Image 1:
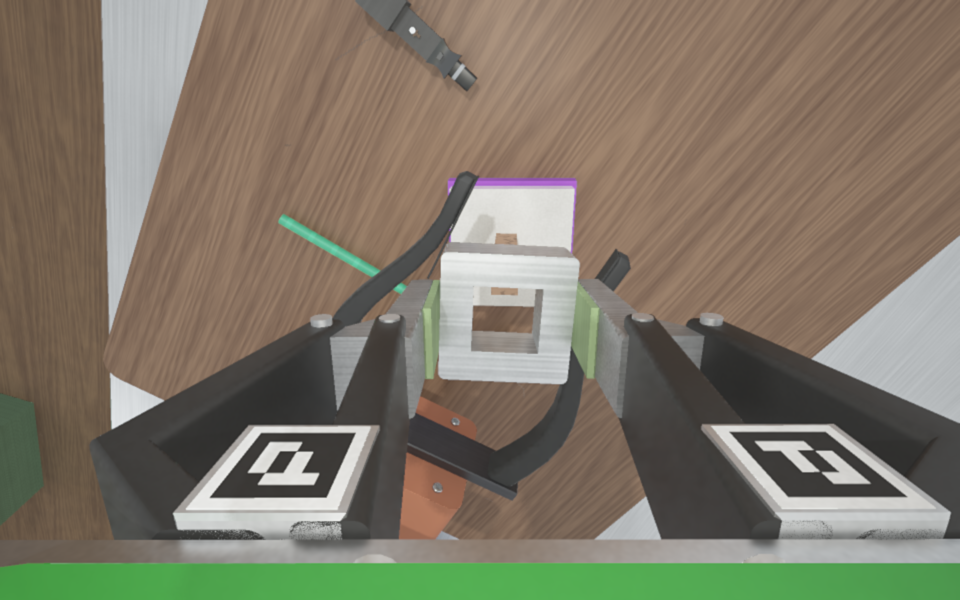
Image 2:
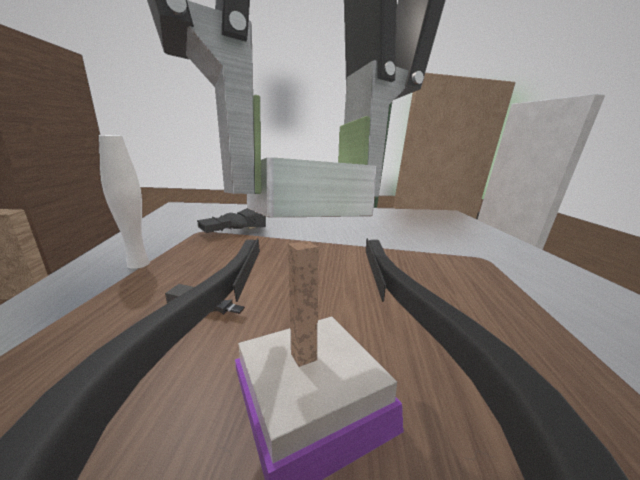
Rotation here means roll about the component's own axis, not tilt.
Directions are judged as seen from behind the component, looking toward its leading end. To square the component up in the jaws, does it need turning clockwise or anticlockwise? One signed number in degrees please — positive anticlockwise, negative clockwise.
2.9
